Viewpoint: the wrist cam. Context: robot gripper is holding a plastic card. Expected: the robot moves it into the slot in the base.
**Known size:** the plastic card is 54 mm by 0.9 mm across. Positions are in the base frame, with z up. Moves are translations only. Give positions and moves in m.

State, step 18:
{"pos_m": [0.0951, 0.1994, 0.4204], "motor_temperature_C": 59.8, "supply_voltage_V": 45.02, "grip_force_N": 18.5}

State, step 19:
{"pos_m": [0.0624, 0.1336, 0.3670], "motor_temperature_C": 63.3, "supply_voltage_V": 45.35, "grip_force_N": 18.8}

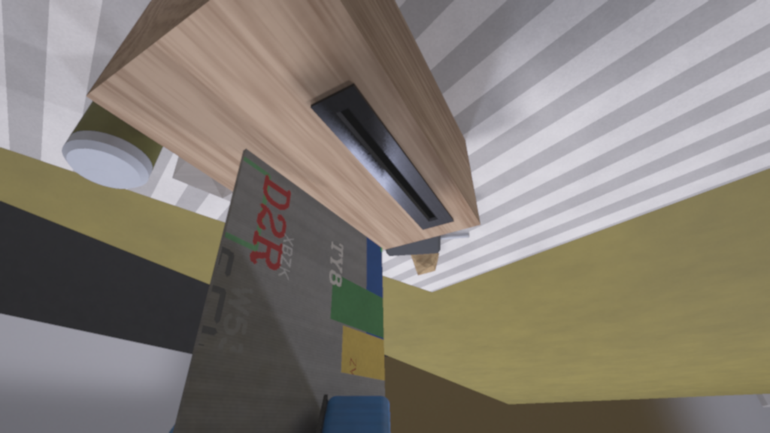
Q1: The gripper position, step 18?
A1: [0.0951, 0.1994, 0.4204]
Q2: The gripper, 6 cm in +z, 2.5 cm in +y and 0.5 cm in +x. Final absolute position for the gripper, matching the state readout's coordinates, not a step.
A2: [0.0674, 0.1586, 0.4270]
